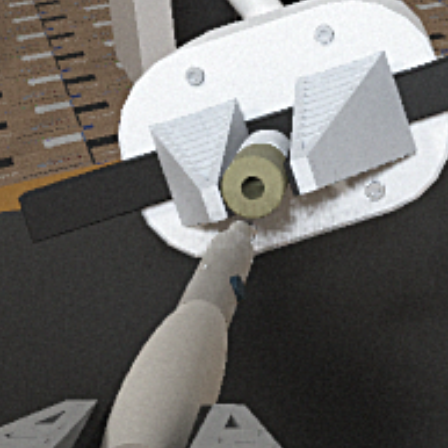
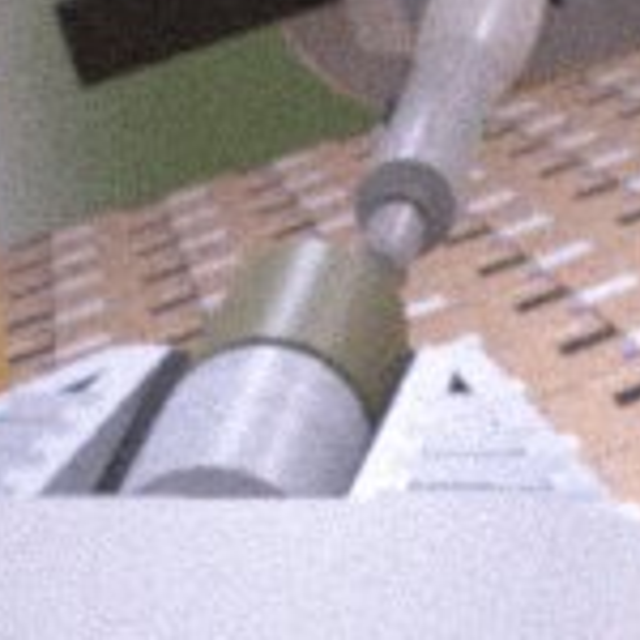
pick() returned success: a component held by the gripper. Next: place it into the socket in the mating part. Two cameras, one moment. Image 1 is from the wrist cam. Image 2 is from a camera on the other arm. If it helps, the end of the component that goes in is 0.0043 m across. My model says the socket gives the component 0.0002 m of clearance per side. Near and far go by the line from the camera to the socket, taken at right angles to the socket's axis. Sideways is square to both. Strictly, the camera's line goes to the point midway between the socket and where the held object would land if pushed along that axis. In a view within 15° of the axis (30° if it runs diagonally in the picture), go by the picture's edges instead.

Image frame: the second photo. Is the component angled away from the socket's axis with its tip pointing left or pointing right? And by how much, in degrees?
left, 1°
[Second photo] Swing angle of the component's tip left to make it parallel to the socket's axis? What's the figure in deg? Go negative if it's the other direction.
-1
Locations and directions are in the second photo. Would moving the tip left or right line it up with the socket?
left
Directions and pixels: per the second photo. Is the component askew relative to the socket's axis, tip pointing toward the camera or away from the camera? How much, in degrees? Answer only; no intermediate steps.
toward, 1°
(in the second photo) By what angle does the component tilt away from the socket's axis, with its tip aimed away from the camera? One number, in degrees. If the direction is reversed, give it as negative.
-1
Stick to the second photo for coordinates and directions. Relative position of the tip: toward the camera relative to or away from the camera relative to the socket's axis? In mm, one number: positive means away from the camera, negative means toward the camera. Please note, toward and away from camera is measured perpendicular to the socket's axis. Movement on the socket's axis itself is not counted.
2.7
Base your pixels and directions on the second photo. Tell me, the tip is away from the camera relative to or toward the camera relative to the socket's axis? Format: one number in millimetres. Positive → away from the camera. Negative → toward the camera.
2.7
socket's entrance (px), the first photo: (252, 188)
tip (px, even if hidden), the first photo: (240, 230)
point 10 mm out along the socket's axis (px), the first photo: (244, 203)
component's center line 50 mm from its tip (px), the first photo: (179, 372)
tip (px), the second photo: (377, 275)
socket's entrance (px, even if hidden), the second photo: (313, 332)
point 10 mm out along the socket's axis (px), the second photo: (347, 252)
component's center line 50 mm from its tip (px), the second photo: (478, 29)
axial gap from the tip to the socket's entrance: 13.6 mm
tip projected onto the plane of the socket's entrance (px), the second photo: (336, 387)
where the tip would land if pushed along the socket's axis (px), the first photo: (251, 207)
